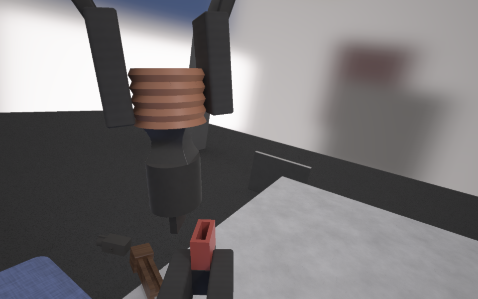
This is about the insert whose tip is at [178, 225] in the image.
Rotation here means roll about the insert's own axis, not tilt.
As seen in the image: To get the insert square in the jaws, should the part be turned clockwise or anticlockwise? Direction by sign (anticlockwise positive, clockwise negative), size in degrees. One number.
29

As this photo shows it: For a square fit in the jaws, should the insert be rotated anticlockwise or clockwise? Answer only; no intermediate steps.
Anticlockwise
